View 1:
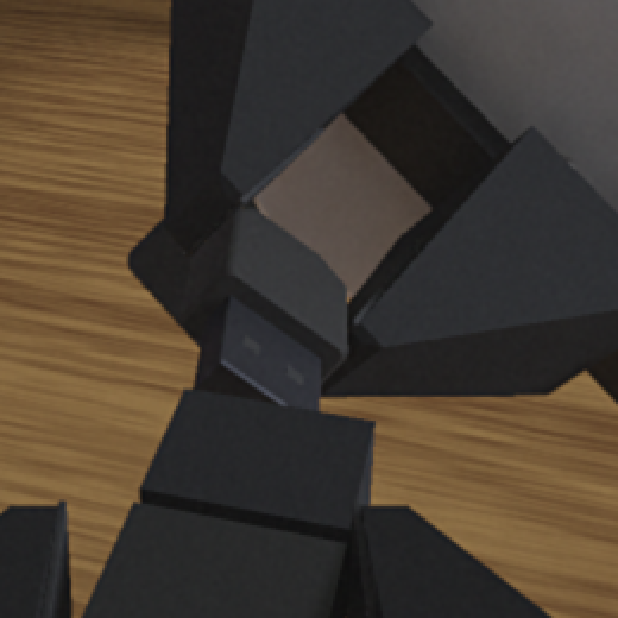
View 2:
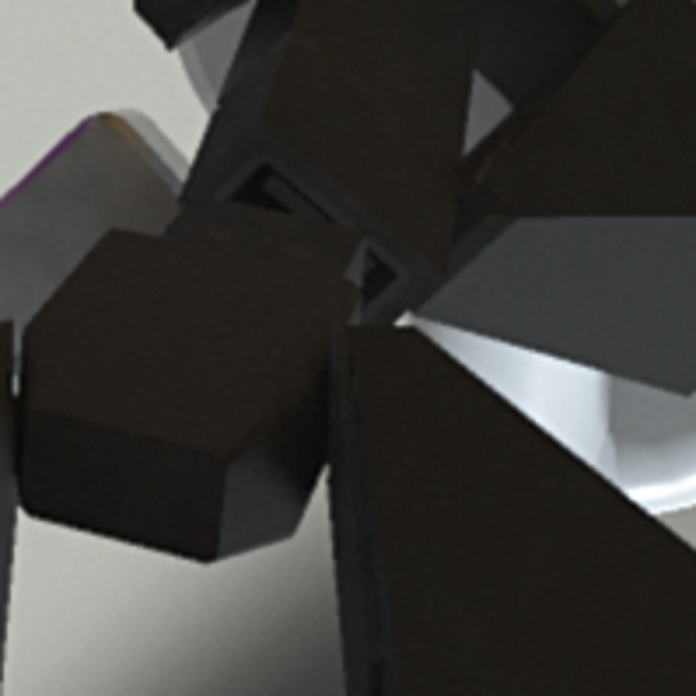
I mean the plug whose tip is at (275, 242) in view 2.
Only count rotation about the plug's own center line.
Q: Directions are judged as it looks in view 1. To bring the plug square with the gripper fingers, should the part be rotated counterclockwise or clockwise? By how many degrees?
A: 5° clockwise

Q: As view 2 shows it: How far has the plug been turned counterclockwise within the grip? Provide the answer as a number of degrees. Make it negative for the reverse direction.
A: -5

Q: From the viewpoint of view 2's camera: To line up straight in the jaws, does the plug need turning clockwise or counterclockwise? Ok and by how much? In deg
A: 5° counterclockwise
